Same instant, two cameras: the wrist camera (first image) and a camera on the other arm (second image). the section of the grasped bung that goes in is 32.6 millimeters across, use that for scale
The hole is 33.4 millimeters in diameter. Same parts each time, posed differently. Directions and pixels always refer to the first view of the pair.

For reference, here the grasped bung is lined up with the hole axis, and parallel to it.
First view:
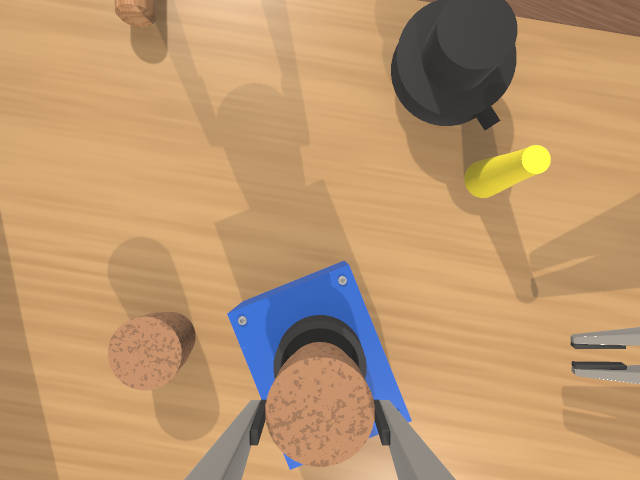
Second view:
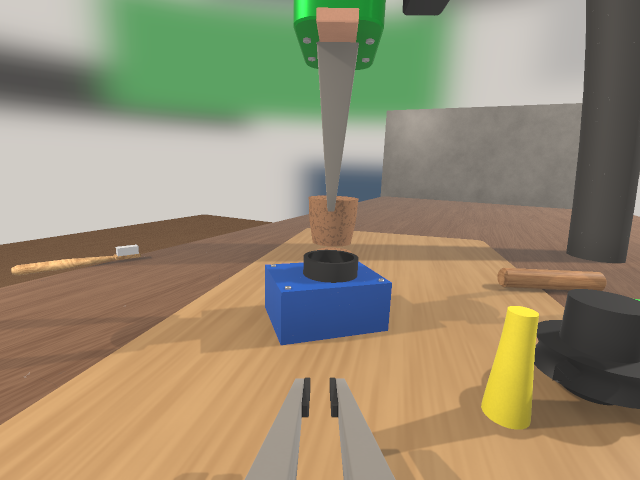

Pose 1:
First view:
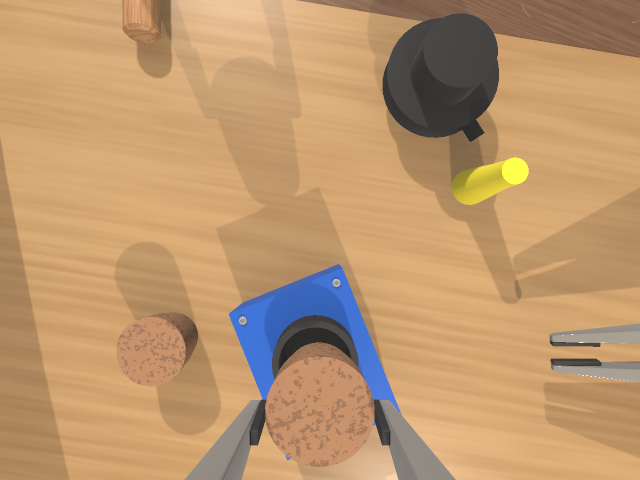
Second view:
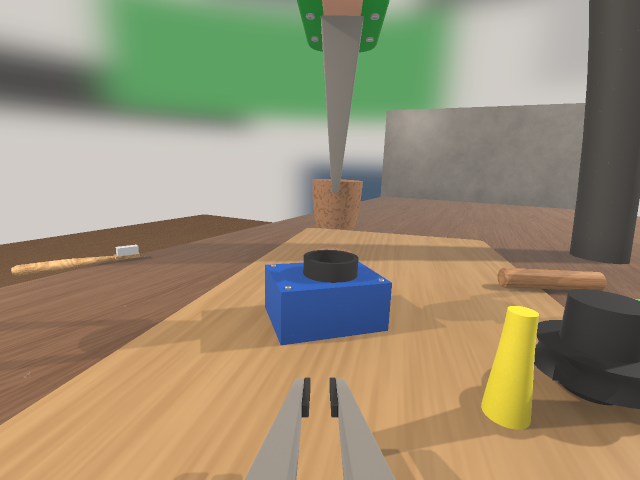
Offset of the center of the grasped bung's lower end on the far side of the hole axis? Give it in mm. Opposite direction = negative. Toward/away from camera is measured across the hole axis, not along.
-2

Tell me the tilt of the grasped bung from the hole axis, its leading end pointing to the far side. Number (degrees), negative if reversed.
0

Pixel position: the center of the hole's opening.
x=315, y=364

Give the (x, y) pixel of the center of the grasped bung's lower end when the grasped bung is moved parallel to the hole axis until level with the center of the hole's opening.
x=318, y=359

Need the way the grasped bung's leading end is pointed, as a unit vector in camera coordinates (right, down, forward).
[-0.01, 0.01, 1.00]

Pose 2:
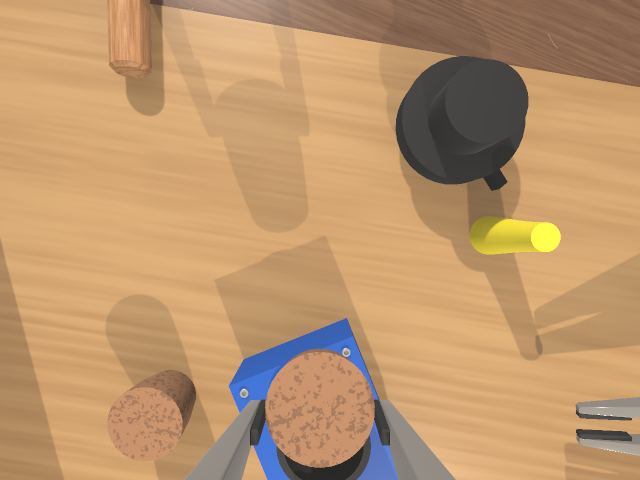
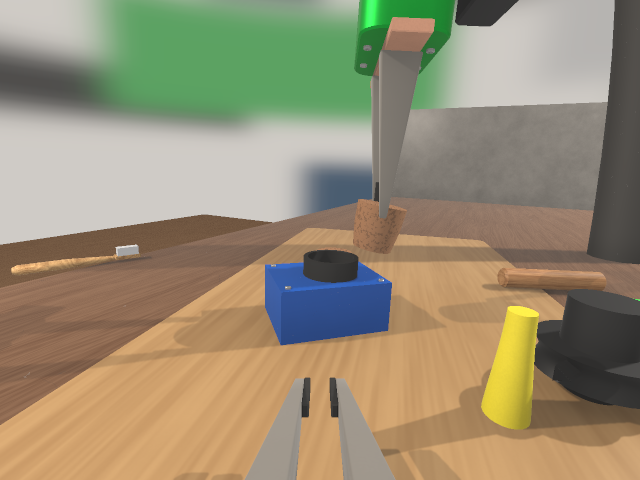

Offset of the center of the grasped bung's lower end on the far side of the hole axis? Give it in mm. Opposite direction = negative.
-29

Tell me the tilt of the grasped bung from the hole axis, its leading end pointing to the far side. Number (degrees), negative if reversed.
10

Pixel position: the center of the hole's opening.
x=323, y=446

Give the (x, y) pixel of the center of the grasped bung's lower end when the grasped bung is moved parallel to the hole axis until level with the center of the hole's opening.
x=319, y=378

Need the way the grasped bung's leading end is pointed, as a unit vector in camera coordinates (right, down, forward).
[-0.01, 0.15, 0.99]

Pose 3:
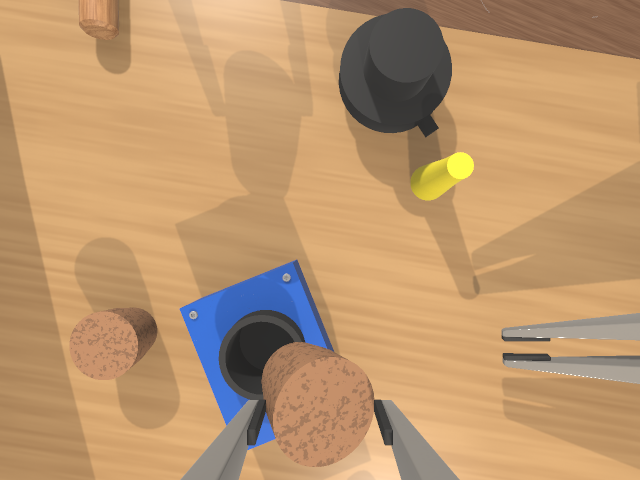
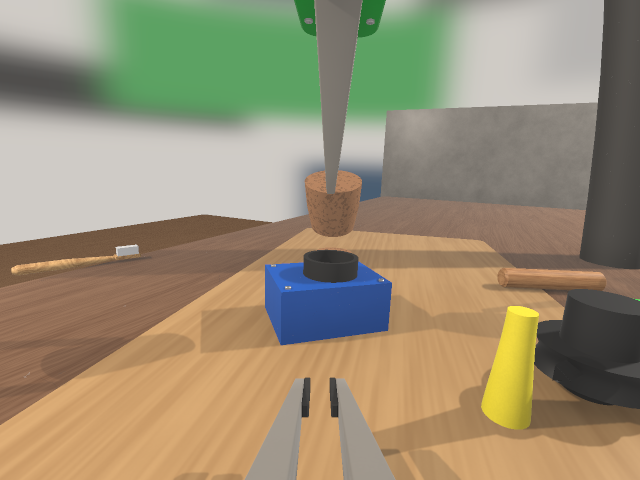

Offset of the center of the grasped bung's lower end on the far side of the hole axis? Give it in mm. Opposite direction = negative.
-6

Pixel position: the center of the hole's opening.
x=261, y=358

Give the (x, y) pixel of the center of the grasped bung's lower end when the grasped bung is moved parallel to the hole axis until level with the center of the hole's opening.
x=299, y=357

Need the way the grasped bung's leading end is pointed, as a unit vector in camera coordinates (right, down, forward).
[-0.36, -0.02, 0.93]
